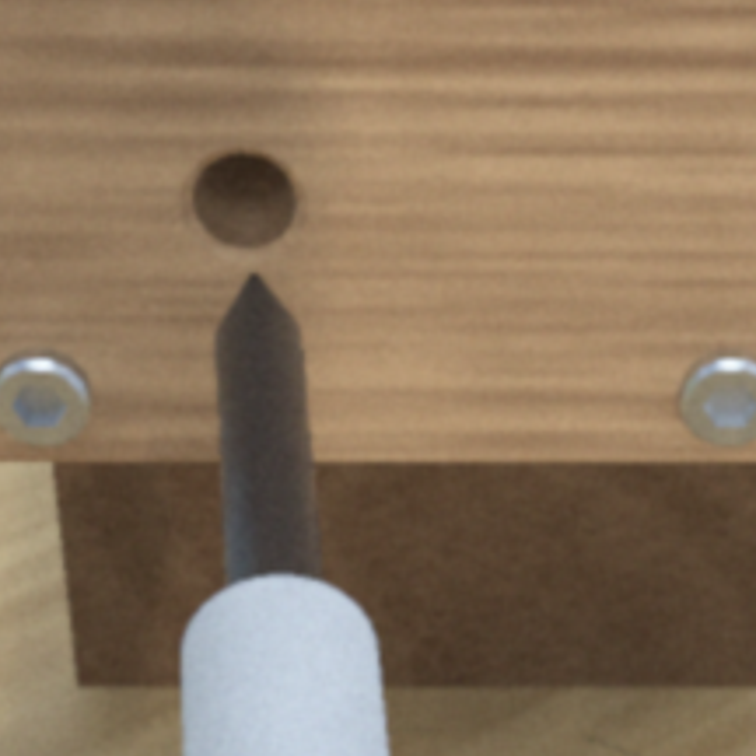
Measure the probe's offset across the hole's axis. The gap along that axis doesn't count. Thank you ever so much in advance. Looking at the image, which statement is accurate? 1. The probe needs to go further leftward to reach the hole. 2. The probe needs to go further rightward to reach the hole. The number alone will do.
1
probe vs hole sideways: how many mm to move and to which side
1.3 mm, left
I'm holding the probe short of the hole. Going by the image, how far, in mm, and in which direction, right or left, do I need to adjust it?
1.3 mm, left
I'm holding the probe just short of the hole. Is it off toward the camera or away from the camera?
It's off toward the camera.
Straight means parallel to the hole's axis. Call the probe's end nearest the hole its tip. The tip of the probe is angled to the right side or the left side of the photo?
It is angled to the left side.
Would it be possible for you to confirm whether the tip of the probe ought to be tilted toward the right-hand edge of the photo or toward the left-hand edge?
It ought to be tilted toward the right-hand edge.
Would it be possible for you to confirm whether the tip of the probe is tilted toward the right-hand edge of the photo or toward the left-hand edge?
It is tilted toward the left-hand edge.
